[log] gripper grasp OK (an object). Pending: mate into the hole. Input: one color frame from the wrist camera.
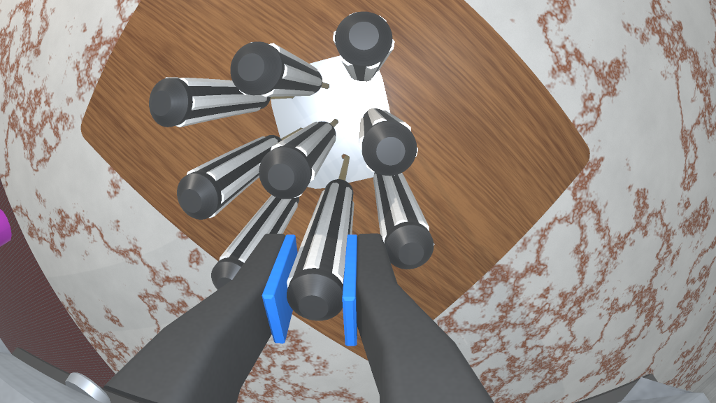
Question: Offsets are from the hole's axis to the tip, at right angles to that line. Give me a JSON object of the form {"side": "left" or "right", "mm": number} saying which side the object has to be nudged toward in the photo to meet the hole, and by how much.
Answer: {"side": "left", "mm": 2.2}
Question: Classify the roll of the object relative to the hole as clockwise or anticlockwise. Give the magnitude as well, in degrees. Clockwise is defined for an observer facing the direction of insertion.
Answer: Can't tell exactly from this view: somewhere between 36 degrees clockwise and 10 degrees anticlockwise. A closer look or another angle would help.
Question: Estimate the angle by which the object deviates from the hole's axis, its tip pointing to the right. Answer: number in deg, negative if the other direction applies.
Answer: 0
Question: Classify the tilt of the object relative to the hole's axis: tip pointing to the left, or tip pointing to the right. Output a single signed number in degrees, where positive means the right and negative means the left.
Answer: 0
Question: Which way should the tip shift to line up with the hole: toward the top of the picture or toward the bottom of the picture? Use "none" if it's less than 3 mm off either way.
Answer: none
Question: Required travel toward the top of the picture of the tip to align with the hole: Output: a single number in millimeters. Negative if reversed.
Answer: -1.4
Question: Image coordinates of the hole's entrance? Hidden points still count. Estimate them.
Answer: (344, 156)
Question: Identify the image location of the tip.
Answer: (347, 157)
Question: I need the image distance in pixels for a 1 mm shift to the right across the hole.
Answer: 1.6
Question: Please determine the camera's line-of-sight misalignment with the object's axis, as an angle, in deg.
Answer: 11 degrees
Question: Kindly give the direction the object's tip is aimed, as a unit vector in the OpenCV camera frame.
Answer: [0.01, -0.32, 0.95]
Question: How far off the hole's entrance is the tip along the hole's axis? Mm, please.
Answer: Unclear when looking along the axis: about 0 to 19 mm. A look from the side would help.
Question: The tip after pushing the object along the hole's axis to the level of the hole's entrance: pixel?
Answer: (347, 154)
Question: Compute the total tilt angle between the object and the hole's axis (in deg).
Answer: 0 degrees
